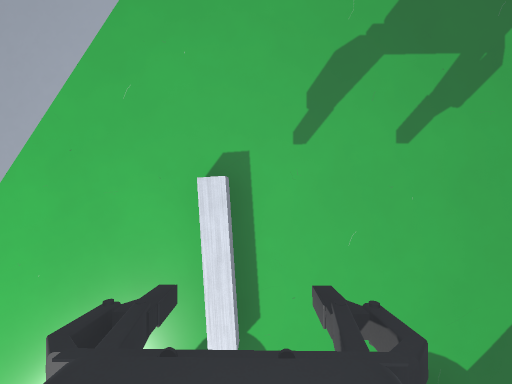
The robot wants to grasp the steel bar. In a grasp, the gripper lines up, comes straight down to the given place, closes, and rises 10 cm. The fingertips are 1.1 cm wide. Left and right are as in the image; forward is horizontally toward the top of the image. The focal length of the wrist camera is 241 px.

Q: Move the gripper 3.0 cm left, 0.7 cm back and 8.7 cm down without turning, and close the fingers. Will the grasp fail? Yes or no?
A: No
